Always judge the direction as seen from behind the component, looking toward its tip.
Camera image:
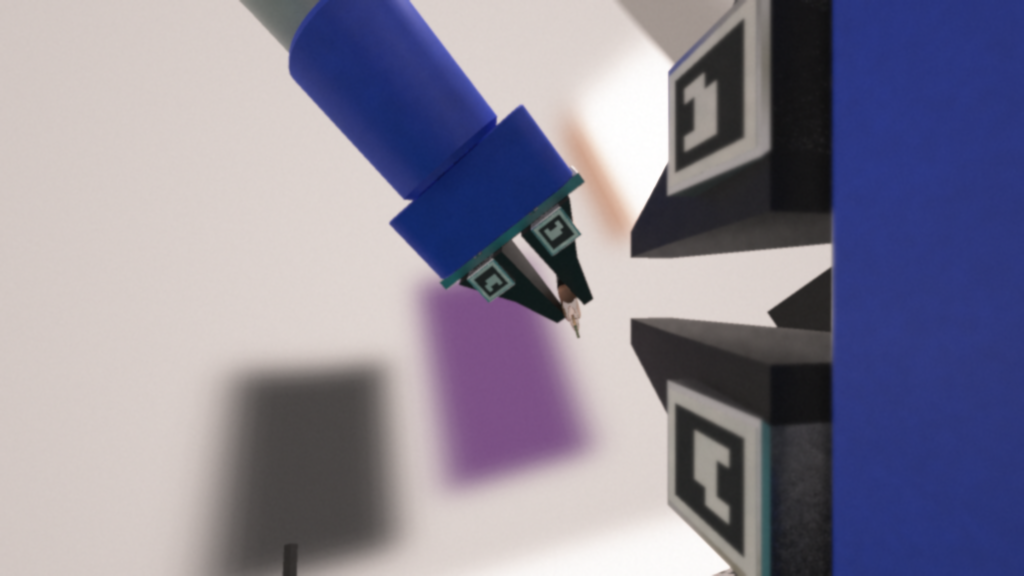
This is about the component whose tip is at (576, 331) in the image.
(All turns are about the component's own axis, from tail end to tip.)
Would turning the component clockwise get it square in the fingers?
yes
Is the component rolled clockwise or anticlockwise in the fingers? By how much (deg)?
21° anticlockwise
